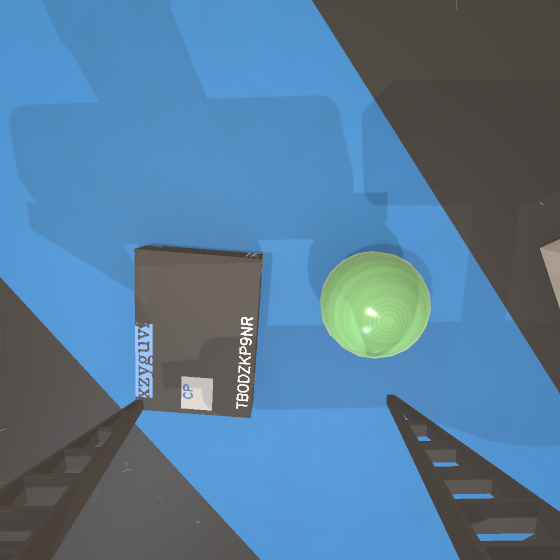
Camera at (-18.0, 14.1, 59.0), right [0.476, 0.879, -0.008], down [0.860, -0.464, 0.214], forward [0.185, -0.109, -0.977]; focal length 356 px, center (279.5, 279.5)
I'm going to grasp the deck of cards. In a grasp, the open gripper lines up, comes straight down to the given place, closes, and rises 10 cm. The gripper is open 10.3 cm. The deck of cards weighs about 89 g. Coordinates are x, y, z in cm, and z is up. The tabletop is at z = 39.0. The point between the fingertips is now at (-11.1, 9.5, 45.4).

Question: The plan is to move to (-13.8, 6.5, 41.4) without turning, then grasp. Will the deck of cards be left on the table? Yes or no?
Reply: Yes
